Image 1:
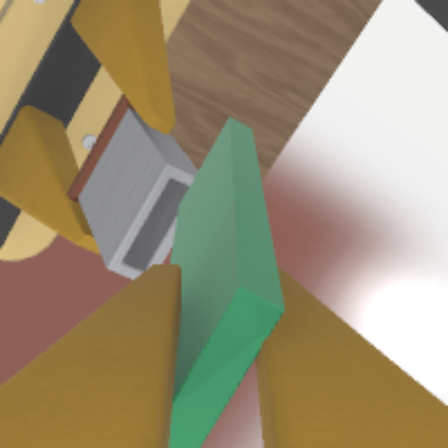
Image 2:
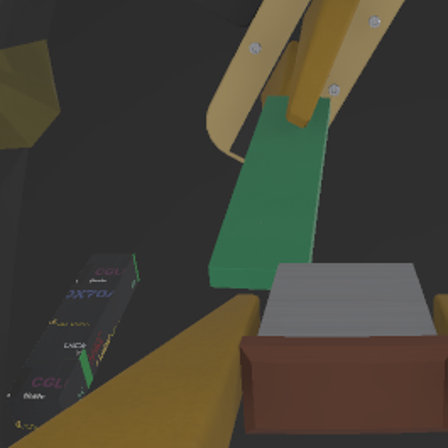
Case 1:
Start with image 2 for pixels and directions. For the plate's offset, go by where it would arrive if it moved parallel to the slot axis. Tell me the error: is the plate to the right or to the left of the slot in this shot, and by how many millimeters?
To the left, 16.9 millimeters
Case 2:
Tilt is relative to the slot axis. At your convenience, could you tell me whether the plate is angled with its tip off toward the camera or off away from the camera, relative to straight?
Away
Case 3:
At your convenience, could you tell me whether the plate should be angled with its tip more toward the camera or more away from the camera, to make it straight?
Toward
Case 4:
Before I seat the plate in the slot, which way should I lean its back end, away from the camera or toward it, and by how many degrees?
Away from the camera, by 17.8 degrees.
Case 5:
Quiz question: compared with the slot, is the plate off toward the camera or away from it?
Away from it
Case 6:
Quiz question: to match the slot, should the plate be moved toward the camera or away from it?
Toward it
